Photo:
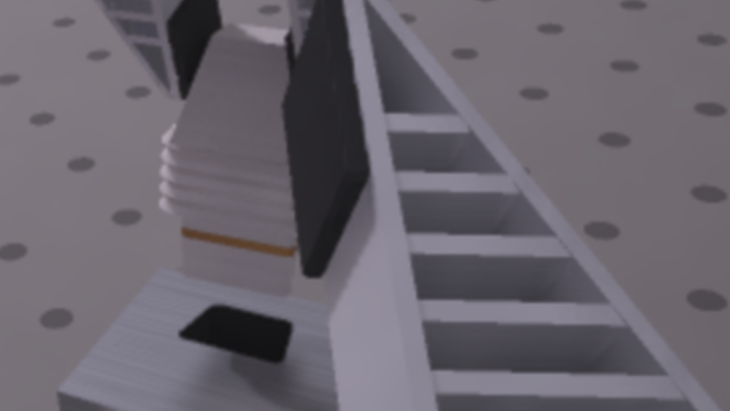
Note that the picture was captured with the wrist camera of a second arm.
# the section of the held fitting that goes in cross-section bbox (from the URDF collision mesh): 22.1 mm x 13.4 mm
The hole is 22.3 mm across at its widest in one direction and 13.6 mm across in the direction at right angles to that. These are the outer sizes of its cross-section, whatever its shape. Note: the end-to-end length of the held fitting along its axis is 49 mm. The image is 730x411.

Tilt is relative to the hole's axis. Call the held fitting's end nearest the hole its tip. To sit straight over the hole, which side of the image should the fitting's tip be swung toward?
Right
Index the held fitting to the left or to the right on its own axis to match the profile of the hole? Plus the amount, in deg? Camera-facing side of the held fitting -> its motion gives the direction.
left, 7 degrees
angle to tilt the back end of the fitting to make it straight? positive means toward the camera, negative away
+10°
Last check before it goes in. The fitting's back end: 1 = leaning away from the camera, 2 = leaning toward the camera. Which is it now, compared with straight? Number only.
1
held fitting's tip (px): [242, 274]
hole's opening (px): [240, 331]
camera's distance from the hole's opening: 27.1 cm
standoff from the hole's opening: 12.0 mm
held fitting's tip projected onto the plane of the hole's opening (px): [245, 324]
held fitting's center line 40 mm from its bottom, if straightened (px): [231, 93]
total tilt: 12 degrees
